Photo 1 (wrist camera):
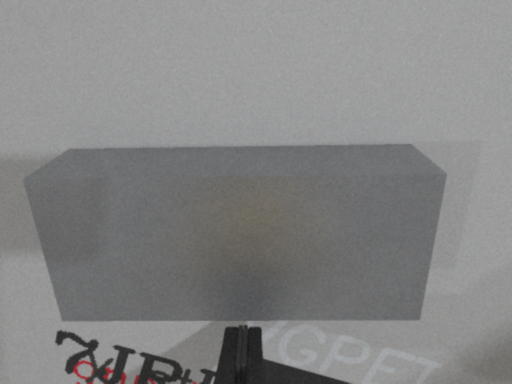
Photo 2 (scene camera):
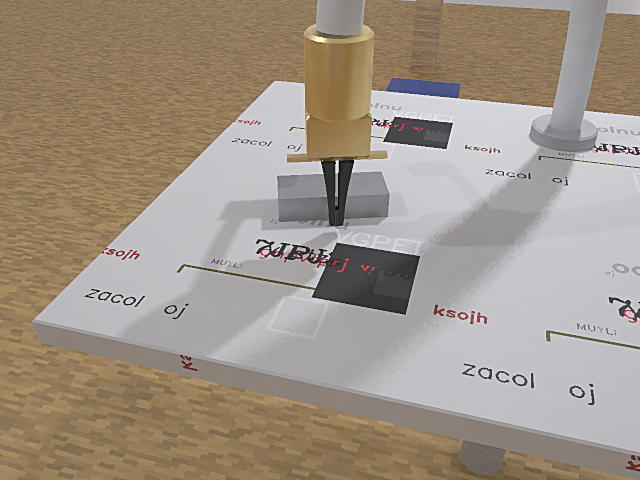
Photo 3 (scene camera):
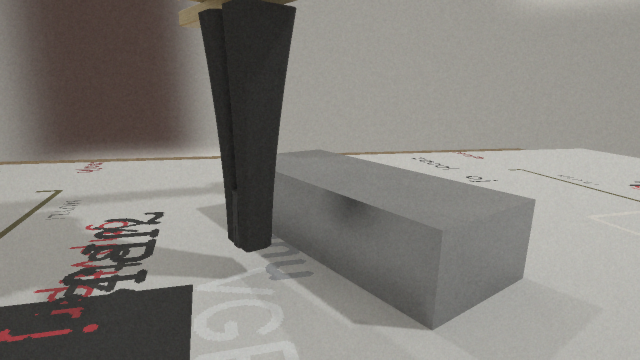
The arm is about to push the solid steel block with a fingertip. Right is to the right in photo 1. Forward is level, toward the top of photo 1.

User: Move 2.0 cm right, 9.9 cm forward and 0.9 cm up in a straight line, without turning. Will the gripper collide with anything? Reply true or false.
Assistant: true
